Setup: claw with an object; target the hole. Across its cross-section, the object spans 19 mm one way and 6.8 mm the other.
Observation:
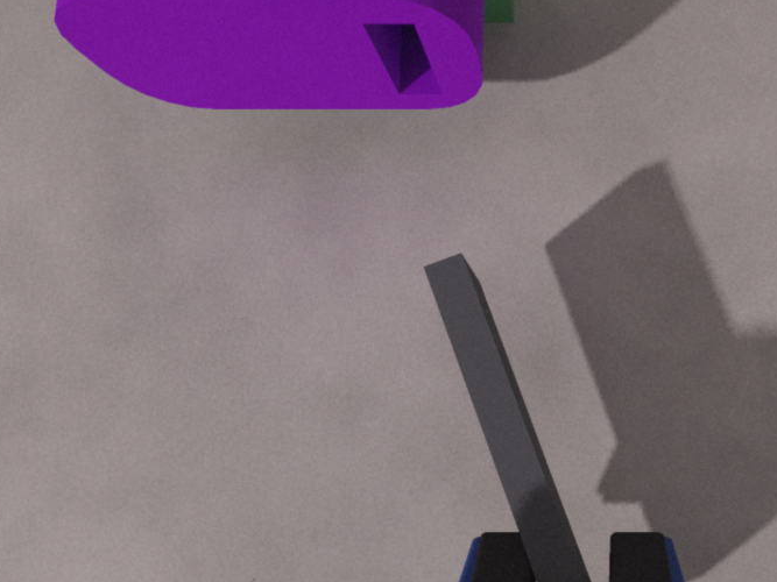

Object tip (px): (453, 274)
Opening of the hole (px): (405, 62)
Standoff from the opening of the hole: 38 mm
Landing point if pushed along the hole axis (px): (459, 84)

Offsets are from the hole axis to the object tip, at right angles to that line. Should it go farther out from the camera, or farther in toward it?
Farther in toward the camera, 5 mm.

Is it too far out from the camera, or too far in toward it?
Too far out from the camera, 5 mm.

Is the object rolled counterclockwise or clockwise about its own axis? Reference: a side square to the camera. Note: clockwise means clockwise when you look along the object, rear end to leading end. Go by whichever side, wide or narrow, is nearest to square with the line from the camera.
Counterclockwise

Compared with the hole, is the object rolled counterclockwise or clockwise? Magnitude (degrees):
0 degrees

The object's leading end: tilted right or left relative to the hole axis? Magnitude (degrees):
20 degrees left
